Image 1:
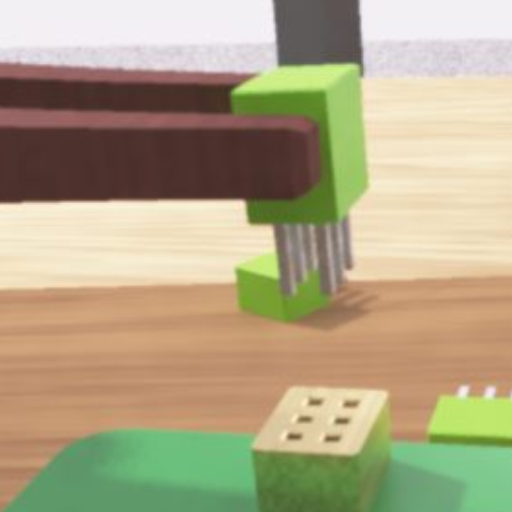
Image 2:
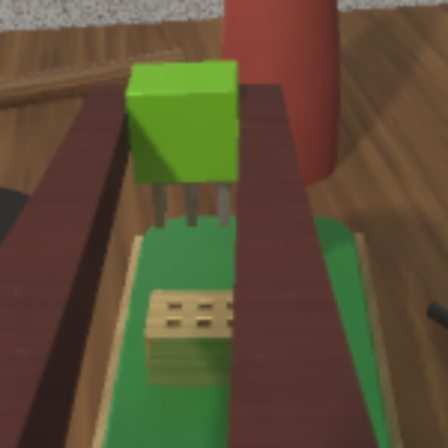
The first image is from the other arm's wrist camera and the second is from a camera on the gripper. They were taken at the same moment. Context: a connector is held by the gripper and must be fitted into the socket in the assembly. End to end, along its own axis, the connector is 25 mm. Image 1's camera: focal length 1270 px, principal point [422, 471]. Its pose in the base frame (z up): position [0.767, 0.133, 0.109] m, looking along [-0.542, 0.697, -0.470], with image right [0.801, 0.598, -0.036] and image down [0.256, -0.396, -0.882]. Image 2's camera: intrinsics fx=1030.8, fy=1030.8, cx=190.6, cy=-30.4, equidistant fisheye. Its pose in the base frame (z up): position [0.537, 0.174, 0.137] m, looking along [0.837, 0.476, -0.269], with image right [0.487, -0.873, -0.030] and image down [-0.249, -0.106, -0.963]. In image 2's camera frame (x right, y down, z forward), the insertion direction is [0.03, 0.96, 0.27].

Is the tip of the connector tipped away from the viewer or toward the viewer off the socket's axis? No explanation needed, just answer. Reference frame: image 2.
away

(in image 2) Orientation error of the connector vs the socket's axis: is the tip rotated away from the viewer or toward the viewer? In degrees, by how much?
2° away

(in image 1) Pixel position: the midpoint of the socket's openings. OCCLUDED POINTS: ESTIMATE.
[322, 418]

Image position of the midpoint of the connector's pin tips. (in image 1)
[319, 280]

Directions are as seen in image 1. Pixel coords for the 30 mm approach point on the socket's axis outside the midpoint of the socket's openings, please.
[303, 194]

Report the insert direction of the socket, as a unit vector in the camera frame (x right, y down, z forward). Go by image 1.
[0.04, 0.88, 0.47]

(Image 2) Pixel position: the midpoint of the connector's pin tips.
[193, 216]

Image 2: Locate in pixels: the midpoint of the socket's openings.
[204, 313]

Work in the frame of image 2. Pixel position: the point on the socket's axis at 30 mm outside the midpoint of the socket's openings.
[200, 155]

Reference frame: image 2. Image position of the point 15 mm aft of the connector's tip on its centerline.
[187, 134]

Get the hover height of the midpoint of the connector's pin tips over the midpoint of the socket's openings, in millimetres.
18.6

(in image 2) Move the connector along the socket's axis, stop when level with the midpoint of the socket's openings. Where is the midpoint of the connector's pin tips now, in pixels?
[196, 311]

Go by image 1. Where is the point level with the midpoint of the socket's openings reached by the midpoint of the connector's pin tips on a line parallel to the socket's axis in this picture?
[329, 414]
